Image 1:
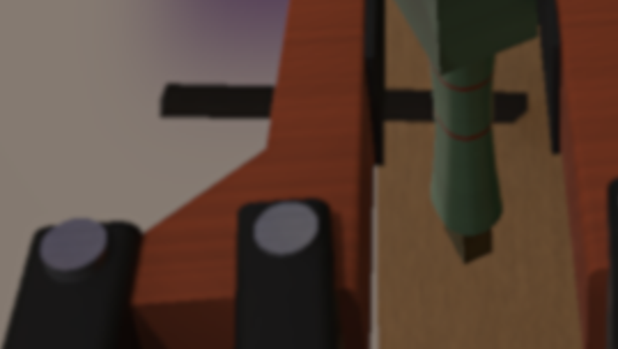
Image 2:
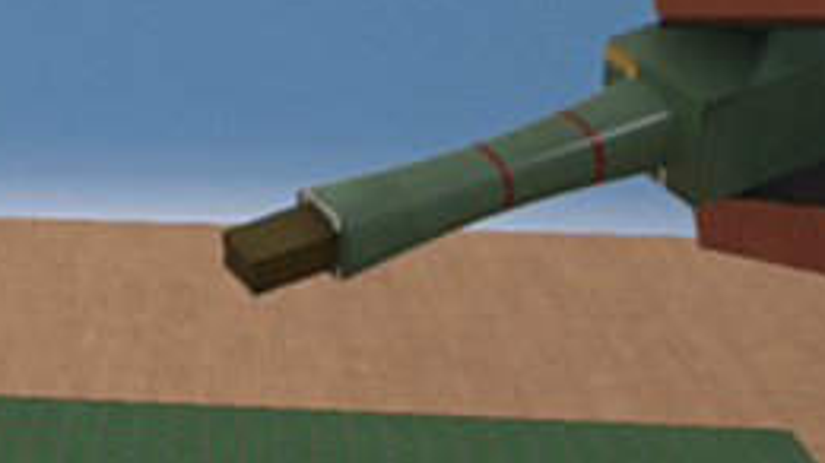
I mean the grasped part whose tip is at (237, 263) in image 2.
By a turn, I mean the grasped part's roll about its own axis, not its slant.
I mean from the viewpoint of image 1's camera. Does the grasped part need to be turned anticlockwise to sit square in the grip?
No
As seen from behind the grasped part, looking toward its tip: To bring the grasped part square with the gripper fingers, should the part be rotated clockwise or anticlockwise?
Clockwise
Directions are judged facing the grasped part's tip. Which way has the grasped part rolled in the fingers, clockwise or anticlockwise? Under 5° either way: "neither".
Clockwise
